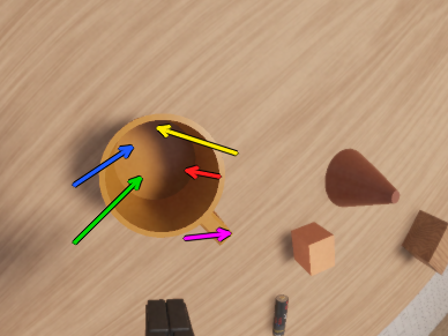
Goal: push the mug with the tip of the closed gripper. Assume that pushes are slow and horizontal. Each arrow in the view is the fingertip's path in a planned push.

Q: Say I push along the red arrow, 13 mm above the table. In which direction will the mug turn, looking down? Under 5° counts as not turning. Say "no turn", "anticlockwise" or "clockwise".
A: no turn
